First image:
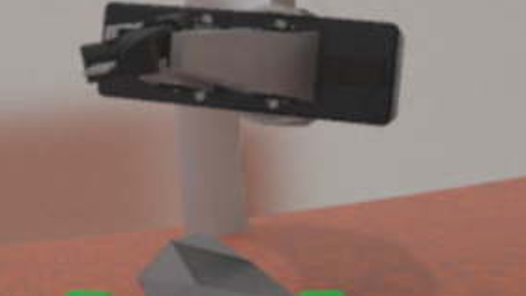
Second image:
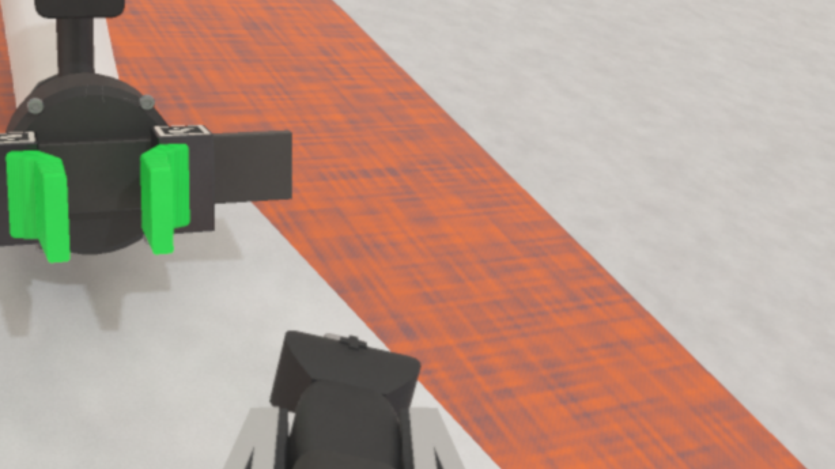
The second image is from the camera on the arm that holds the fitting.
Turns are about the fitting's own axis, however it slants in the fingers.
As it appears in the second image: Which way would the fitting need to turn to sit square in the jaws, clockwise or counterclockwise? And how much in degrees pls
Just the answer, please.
13.2° counterclockwise

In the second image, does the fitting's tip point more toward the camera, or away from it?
Away

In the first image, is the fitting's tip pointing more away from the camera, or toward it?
Toward
